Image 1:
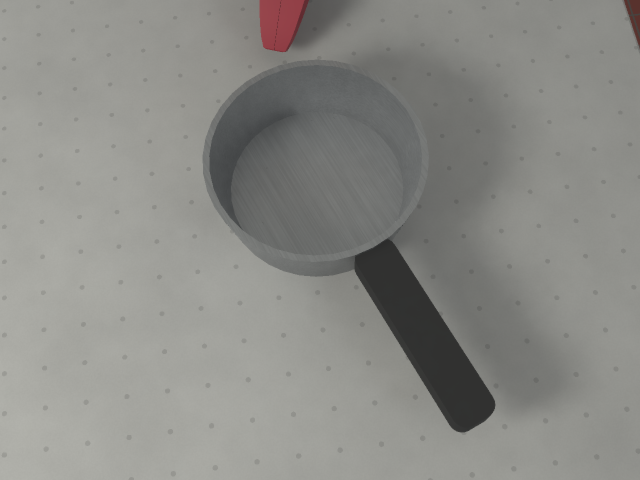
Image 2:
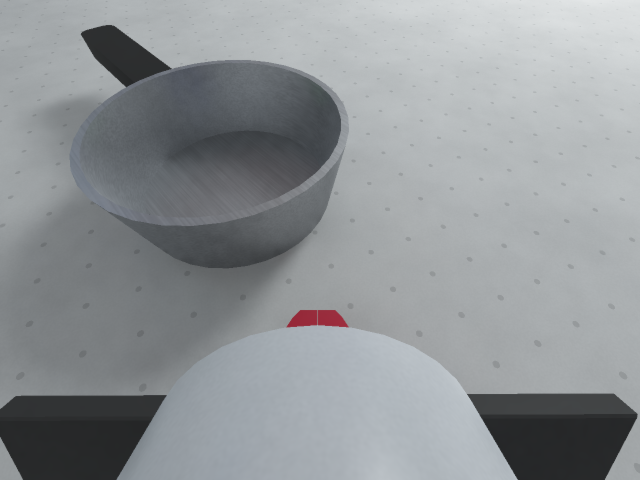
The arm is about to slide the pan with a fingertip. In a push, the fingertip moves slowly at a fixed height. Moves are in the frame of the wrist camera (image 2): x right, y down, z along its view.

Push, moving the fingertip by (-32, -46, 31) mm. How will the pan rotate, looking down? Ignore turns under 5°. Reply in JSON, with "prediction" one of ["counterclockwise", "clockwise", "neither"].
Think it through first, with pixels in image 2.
The push goes from (317, 316) to (254, 206).
In image 2, it goes mostly up.
The center of mass is at (223, 159). Projected to the push's height, it's at (226, 167).
The push's line passes through the center of mass.
Pushing up, through the center of mass, slides it with almost no turn.
Answer: {"prediction": "neither"}
